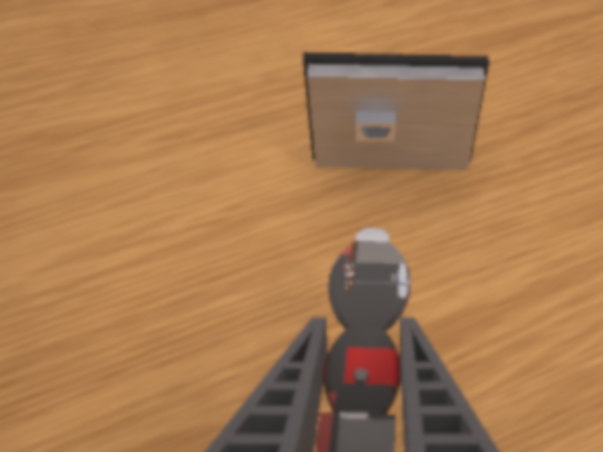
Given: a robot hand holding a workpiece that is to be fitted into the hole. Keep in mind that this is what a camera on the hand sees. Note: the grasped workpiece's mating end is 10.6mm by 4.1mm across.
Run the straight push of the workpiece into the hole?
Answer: Not yet. Tilt the workpiece's rear end 3° right and 6° farther from the camera, pivoting on its leading end. Shift the workpiece 0.012 m farther from the camera. Then slide it straight in.
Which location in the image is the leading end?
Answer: (373, 231)
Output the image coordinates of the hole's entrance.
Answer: (375, 132)
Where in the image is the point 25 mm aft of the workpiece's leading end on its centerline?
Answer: (369, 290)
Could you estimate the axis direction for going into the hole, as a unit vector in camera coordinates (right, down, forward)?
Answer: [0.00, -0.82, 0.58]
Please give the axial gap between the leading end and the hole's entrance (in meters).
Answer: 0.062
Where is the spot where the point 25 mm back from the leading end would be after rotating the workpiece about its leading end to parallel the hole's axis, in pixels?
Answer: (372, 295)
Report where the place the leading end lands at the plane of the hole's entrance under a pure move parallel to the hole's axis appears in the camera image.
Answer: (375, 107)
